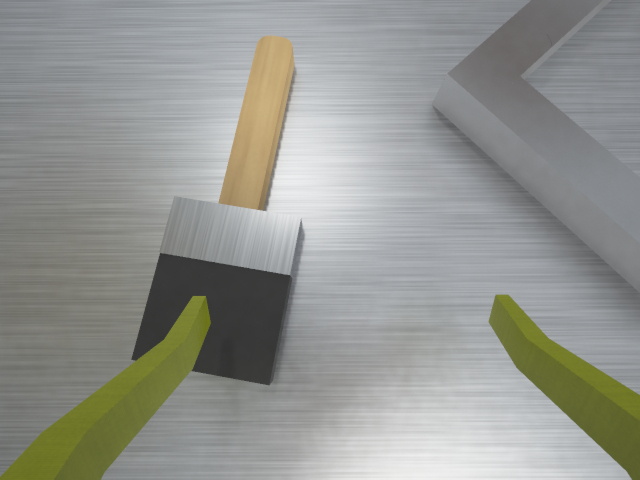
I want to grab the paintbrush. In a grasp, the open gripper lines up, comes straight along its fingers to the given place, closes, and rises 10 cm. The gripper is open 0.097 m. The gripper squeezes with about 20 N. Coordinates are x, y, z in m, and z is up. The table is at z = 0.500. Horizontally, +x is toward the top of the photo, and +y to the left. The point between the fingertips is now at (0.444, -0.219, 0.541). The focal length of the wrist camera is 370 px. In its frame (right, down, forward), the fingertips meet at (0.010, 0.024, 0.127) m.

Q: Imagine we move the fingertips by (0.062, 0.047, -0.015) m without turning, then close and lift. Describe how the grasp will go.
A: The fingers miss it, and close on air.

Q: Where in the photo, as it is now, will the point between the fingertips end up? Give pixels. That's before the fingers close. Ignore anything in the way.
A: (231, 160)

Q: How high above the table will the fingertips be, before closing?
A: 0.026 m
